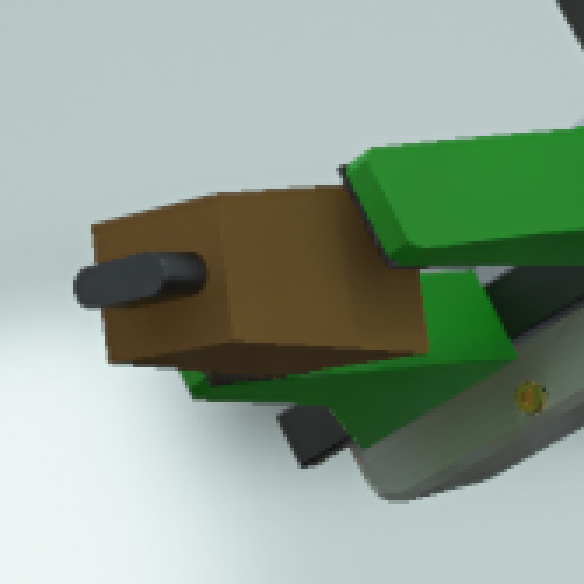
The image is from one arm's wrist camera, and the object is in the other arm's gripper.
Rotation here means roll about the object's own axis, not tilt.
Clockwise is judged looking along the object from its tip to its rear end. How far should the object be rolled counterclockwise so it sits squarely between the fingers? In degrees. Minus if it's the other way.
20.7
